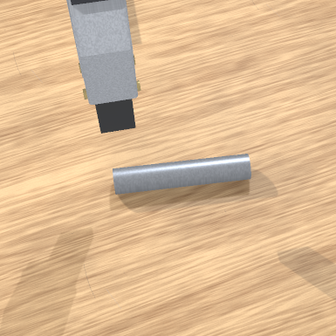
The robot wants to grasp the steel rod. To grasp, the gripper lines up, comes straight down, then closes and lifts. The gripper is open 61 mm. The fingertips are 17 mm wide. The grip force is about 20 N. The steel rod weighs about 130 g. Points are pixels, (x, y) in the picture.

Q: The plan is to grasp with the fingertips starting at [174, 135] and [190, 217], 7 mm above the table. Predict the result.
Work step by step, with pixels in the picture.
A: Way in: clear.
The fingers overlap it by 9 mm from their tips.
Width at the pads: 16 mm
Once gripped, the pads press on it head-on.
Weight: about 130 g
Center of mass: [182, 173], 0 mm horizontally from the middle of where it's gripped
The pads can hold that.
Answer: It's held firmly, and lifts cleanly.
